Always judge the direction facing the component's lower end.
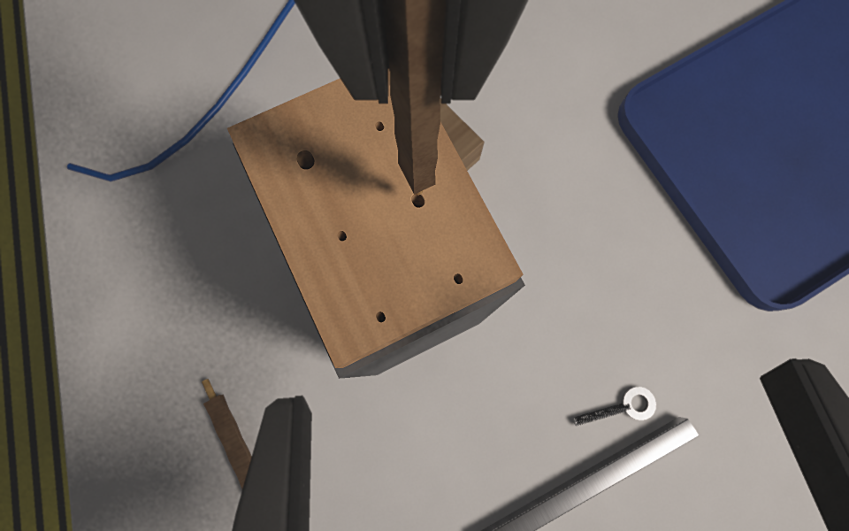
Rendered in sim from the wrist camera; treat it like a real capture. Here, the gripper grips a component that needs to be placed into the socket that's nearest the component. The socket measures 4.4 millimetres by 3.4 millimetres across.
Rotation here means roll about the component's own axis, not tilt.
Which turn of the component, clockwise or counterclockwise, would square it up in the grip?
Counterclockwise
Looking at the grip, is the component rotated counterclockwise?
No
